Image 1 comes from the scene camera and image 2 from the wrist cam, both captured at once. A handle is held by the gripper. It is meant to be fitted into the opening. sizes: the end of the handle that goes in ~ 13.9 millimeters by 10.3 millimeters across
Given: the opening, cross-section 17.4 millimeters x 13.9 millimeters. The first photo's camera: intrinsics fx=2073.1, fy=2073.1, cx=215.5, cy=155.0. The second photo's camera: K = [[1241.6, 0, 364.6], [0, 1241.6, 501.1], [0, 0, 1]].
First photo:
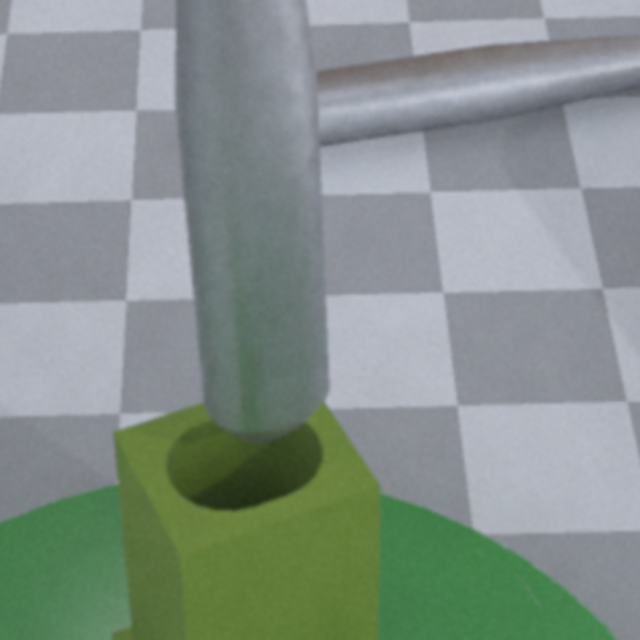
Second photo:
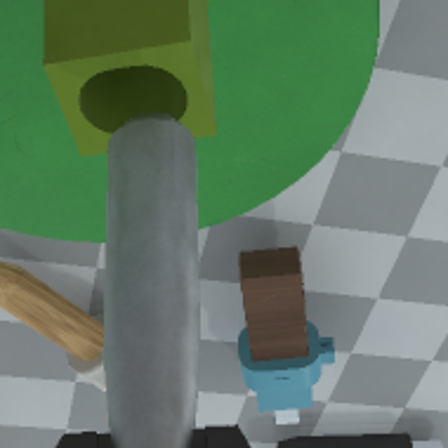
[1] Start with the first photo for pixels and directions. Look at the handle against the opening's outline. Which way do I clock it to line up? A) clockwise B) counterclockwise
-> A

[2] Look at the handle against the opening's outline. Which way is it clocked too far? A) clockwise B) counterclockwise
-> B

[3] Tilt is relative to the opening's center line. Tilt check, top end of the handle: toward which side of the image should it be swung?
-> Right

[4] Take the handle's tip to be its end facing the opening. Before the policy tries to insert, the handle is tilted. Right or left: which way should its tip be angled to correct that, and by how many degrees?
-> Left, 2 degrees

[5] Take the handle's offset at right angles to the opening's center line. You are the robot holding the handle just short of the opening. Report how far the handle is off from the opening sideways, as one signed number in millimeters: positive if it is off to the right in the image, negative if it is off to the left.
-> +2.7 mm

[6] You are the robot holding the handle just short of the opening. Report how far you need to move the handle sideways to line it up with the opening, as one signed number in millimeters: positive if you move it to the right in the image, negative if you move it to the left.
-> -2.7 mm

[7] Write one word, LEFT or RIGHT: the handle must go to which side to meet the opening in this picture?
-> LEFT
